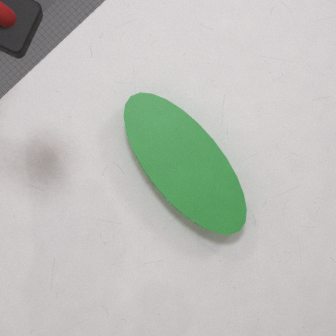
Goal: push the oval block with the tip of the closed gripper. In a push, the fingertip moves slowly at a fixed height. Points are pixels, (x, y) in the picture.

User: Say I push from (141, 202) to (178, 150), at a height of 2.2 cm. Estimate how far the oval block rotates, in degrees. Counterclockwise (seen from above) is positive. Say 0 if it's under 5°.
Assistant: -24
